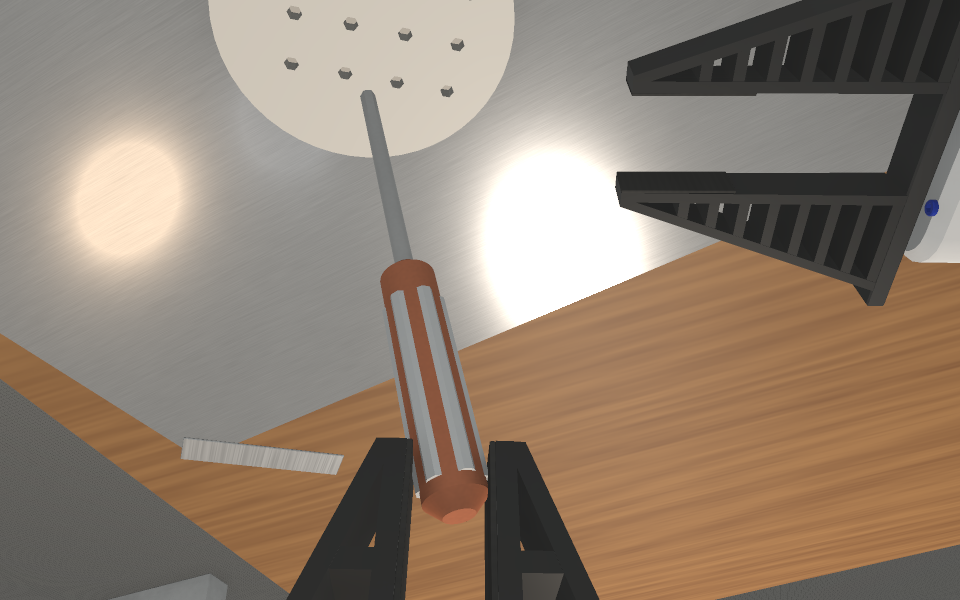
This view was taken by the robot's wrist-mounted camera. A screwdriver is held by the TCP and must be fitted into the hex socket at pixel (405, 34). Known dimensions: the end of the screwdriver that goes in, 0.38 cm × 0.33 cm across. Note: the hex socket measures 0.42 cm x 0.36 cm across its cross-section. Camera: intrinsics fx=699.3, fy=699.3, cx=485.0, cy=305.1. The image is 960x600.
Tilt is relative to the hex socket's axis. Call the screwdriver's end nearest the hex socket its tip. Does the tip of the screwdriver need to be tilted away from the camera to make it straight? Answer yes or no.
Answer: yes
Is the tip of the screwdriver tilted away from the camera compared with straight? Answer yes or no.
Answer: no
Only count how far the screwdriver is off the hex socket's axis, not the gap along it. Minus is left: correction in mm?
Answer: 10 mm
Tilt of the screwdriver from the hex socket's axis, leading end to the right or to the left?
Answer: left
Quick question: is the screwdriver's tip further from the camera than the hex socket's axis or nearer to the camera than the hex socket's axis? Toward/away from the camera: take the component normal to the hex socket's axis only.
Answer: further
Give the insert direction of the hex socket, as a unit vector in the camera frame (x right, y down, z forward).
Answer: [-0.11, -0.70, 0.70]
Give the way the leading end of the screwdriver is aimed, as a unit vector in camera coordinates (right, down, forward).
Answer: [-0.23, -0.76, 0.61]
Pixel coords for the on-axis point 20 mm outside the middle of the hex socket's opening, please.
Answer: (407, 67)
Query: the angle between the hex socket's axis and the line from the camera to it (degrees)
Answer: 24°
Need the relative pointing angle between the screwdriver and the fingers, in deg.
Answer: 14°
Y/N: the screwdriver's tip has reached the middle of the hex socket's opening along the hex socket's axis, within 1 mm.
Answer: no
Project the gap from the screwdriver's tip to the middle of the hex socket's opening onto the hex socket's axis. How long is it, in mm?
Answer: 30 mm
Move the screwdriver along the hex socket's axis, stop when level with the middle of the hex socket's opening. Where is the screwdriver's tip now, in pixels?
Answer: (368, 43)
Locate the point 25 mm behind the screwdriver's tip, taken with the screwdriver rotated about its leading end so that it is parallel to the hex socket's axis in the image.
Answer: (366, 149)
